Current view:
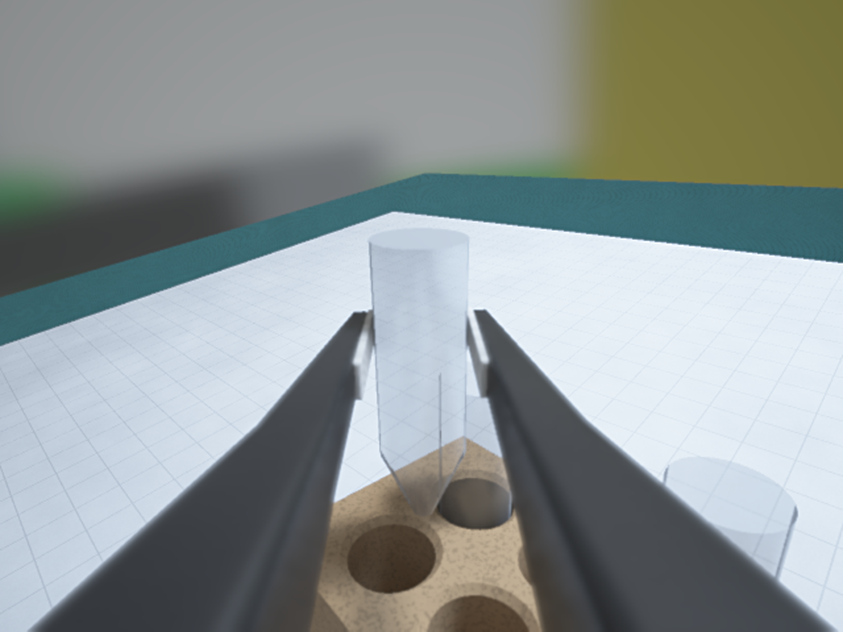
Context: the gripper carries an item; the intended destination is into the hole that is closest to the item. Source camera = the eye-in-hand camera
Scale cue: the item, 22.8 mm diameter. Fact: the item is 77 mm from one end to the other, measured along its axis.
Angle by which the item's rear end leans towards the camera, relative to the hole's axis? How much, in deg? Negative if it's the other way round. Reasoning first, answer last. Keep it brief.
If it were straight, the item would be seen about 50° from end-on
It's seen about 48° from end-on
Its rear end leans 50 - 48 = 2° nearer to the camera, so its tip points further from the camera
Final answer: 2
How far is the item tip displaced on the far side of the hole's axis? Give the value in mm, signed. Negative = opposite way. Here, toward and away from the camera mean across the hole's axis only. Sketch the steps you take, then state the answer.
Tip at [423, 509], hole at [391, 550]
Gap along the axis ≈ 10.3 mm
Pushed straight in, it lands at [424, 538]
Its miss has a component of 10.5 px further from the camera
Scale that way ≈ 2.68 px/mm
Offset = 10.5 / 2.68 = 3.9 mm
Final answer: 3.9
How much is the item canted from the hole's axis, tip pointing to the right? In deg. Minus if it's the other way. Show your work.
Tip at [423, 509]
50 mm back along its center line: [420, 345]
If it were straight, that would be at [420, 343]
The difference has a component of 0.4 px to the left
At about 4.07 px/mm, that's 0.4 / 4.07 = 0.1 mm
Its rear end leans asin(0.1 / 50) = 0° that way
Final answer: 0
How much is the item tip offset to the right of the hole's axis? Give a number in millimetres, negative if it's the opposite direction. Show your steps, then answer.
Tip at [423, 509], hole at [391, 550]
Gap along the axis ≈ 10.3 mm
Pushed straight in, it lands at [424, 538]
Its miss has a component of 32.9 px to the right
Scale that way ≈ 3.55 px/mm
Offset = 32.9 / 3.55 = 9.3 mm
Final answer: 9.3
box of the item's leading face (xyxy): [413, 502, 433, 516]
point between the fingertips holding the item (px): [420, 322]
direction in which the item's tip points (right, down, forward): [0.02, 0.93, 0.36]
